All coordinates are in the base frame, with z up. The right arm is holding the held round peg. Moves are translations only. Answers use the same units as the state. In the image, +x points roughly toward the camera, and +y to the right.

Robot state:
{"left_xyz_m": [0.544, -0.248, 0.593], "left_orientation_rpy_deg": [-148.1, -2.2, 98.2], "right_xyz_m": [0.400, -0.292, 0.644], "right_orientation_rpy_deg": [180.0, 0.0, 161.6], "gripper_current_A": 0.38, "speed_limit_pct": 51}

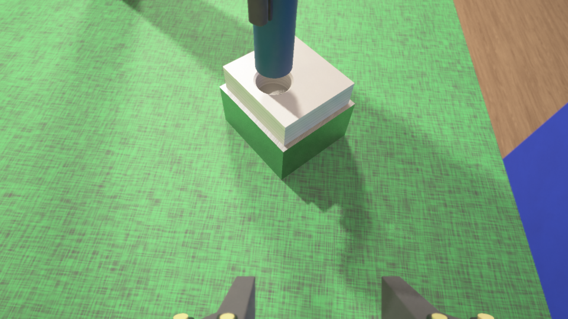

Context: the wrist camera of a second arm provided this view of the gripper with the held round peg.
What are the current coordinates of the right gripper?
[0.400, -0.292, 0.644]
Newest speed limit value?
51%
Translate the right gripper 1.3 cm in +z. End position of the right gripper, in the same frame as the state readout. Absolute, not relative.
[0.400, -0.292, 0.657]
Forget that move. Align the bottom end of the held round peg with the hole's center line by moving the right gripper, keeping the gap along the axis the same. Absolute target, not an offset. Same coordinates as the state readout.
[0.400, -0.292, 0.644]
